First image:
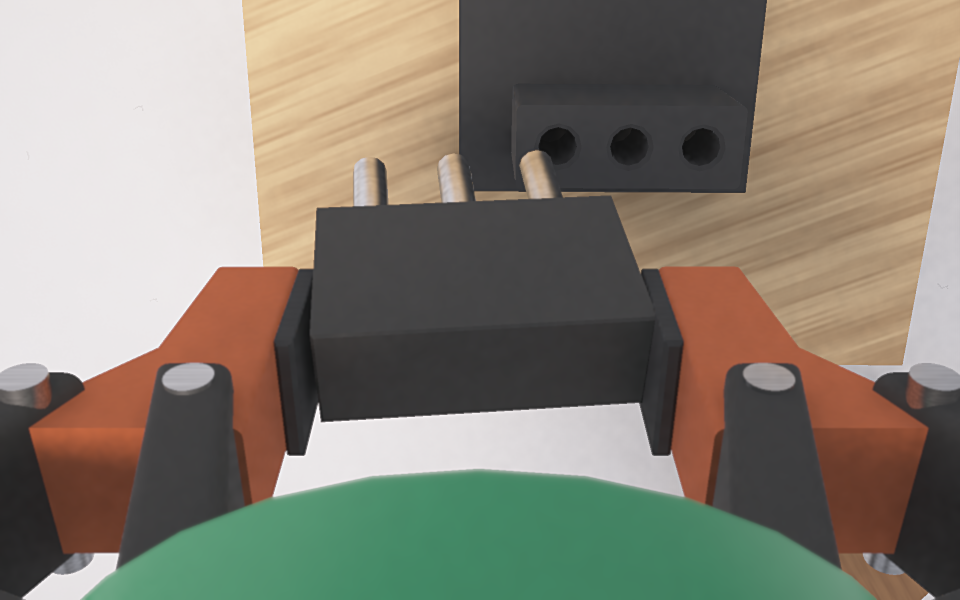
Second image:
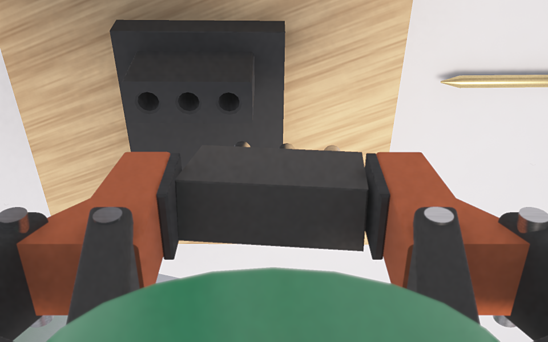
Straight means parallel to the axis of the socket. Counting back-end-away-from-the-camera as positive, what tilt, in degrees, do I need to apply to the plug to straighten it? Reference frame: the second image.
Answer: 16 degrees
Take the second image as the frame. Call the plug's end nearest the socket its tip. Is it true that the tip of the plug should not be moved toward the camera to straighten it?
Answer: No
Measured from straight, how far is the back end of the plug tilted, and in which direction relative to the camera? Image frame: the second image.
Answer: 16°, toward the camera
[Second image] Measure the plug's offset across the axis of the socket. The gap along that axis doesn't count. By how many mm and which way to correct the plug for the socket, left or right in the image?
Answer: 29 mm left
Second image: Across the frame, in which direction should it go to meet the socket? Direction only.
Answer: left
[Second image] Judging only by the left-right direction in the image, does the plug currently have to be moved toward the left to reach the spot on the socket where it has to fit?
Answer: Yes
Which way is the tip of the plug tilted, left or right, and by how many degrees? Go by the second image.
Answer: Right, 8 degrees
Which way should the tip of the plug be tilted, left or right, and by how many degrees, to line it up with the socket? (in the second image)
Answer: Left, 8 degrees
